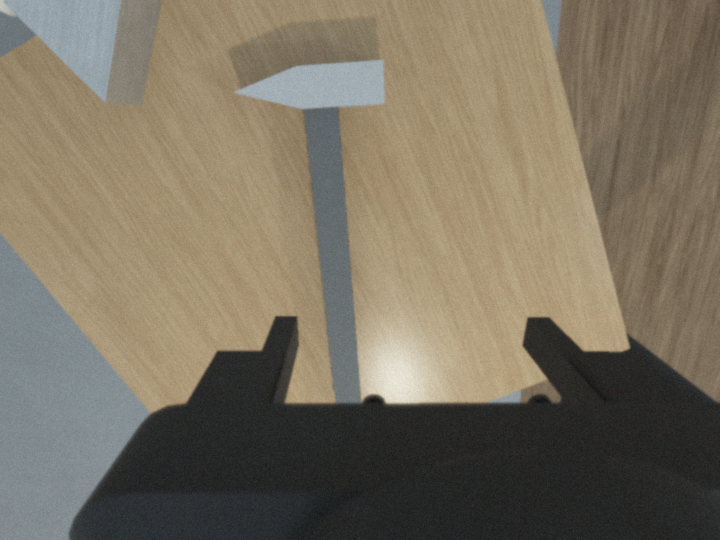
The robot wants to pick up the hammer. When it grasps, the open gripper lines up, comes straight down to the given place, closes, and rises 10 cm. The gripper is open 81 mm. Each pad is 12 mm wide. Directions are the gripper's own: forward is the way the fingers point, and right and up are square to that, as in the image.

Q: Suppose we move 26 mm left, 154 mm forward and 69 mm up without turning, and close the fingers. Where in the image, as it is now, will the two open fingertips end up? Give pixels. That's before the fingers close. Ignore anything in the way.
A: (285, 123) and (406, 124)

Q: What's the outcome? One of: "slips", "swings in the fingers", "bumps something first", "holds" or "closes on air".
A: holds

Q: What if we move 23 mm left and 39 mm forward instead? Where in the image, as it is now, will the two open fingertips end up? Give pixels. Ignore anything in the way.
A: (258, 285) and (437, 286)

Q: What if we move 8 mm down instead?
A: (299, 346) and (519, 347)

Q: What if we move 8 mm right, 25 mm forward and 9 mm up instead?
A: (324, 279) and (519, 280)

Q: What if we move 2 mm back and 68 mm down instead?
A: (305, 474) and (498, 473)

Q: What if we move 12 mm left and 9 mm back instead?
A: (258, 341) and (497, 342)

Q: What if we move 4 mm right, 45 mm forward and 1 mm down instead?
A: (319, 283) and (490, 284)

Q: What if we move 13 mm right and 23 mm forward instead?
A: (337, 301) and (530, 301)
